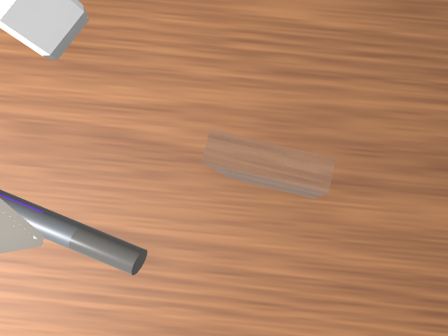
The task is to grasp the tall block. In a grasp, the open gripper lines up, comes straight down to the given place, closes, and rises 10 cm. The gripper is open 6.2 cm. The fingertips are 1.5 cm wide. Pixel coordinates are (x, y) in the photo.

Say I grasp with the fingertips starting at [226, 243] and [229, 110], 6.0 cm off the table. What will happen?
It's held firmly, and lifts cleanly.
